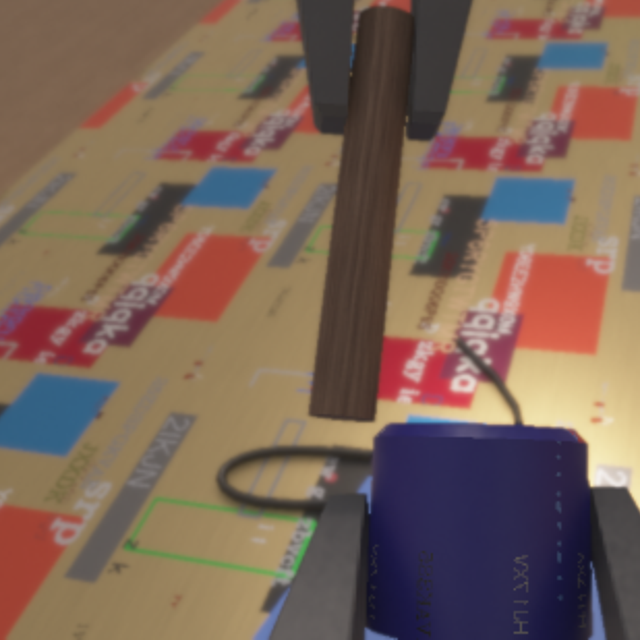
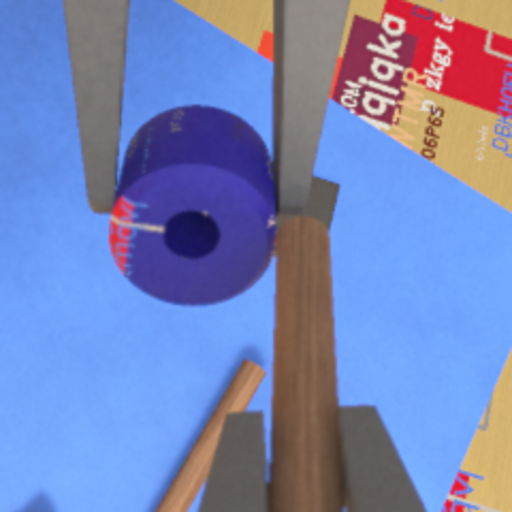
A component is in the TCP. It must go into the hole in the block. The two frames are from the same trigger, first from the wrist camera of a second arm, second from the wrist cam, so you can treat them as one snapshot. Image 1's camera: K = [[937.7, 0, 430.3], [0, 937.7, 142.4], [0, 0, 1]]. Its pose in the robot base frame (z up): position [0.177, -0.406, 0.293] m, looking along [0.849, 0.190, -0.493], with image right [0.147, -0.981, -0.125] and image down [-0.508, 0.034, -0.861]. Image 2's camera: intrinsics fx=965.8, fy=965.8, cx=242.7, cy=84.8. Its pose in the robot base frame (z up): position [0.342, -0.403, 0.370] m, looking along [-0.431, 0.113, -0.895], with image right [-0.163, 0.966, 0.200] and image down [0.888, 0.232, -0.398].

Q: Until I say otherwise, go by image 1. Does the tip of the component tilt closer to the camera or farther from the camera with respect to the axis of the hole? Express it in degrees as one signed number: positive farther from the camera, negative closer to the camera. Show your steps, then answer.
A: Tip at (341, 418)
50 mm back along its center line: (373, 134)
If it were straight, that would be at (358, 130)
The difference has a component of 3.8 px farther from the camera
At about 1.84 px/mm, that's 3.8 / 1.84 = 2.1 mm
Its back end leans asin(2.1 / 50) = 2° that way, so its tip points closer to the camera
=> -2
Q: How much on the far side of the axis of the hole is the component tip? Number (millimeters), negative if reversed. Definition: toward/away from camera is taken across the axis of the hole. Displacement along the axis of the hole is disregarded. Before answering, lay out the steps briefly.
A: Image 1: tip at (341, 418), hole at (483, 426)
Image 2: tip at (303, 238), hole at (191, 235)
Let g be the gap along the axis, d the offset away from image 1's camera, and s the offset to the right in image 1
s ≈ -23.1 mm
In image 1 it looks 0.6 mm out along the axis: 1.0 g - 0.04 d = 0.6
In image 2 it looks -0.8 mm out along the axis: 0.55 g + 0.84 d + 0.03 s = -0.8
Solving: g = 0.6 mm, d = -0.5 mm
=> -0.5
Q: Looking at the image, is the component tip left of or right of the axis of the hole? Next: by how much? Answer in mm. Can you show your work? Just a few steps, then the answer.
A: Tip at (341, 418), hole at (483, 426)
Gap along the axis ≈ 0.5 mm
Pushed straight in, it lands at (341, 421)
Its miss has a component of 141.5 px left
Scale that way ≈ 6.11 px/mm
Offset = 141.5 / 6.11 = 23.2 mm
=> 23.2 mm left
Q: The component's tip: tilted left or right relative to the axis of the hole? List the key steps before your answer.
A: Tip at (341, 418)
50 mm back along its center line: (373, 134)
If it were straight, that would be at (358, 130)
The difference has a component of 15.0 px right
At about 5.51 px/mm, that's 15.0 / 5.51 = 2.7 mm
Its back end leans asin(2.7 / 50) = 3° that way, so its tip points left
=> left
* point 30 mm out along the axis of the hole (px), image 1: (485, 246)
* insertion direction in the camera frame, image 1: [-0.03, 0.95, -0.32]
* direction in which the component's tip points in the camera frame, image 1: [-0.08, 0.93, -0.36]
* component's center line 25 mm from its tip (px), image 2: (304, 318)
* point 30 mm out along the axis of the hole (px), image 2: (184, 328)
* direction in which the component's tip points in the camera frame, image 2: [0.05, -0.45, 0.89]
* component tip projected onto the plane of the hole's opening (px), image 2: (303, 237)
